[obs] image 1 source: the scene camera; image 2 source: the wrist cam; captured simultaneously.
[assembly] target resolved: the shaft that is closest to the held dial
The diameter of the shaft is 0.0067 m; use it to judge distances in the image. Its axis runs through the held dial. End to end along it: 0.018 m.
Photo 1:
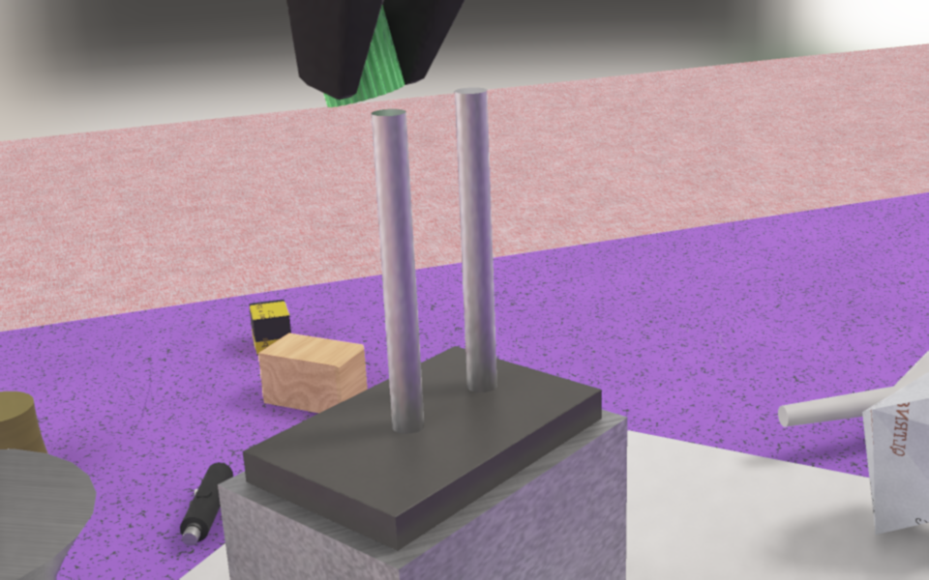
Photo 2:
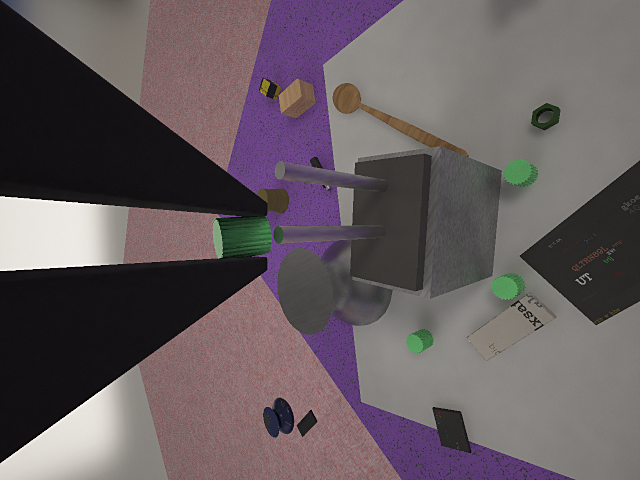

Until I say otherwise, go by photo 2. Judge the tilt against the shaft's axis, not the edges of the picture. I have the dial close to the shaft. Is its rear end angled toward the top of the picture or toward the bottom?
Bottom
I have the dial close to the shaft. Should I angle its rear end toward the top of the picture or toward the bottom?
Top
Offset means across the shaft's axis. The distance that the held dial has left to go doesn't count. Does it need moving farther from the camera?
No.
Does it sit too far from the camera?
Yes.
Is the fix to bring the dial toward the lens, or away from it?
Toward the lens, 5.5 mm.
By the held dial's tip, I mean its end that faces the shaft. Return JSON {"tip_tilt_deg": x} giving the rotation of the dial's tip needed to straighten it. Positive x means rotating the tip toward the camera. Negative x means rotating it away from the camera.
{"tip_tilt_deg": -12}
